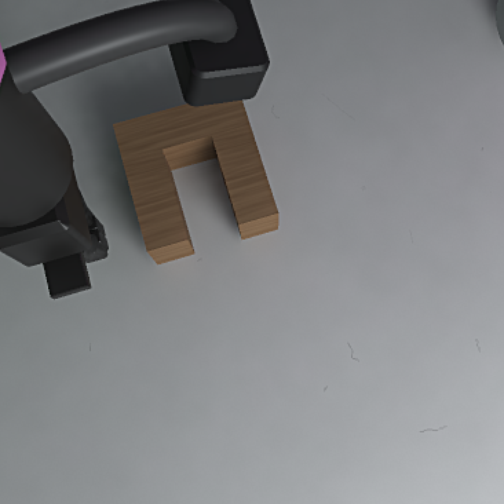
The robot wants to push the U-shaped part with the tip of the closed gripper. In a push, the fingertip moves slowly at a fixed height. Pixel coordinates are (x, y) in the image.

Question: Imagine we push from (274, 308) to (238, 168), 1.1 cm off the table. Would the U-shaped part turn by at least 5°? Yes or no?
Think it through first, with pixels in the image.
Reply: In the image, it goes mostly up.
The center of mass is at (195, 171). Projected to the push's height, it's at (197, 175).
The push's line passes right of the center of mass.
Pushing up, right of the center of mass, turns it counterclockwise.
Answer: Yes
